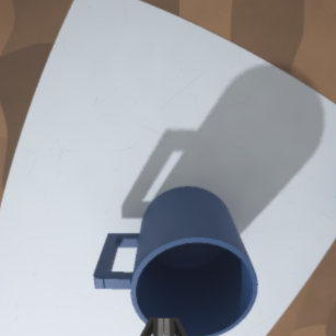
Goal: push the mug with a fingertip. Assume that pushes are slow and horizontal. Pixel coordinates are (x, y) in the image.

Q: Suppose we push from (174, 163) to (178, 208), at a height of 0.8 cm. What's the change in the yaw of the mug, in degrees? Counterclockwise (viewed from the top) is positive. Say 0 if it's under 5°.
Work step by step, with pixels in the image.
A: In the image, it goes mostly down.
The center of mass is at (182, 252). Projected to the push's height, it's at (180, 233).
The push's line passes through the center of mass.
Pushing down, through the center of mass, slides it with almost no turn.
Answer: 0
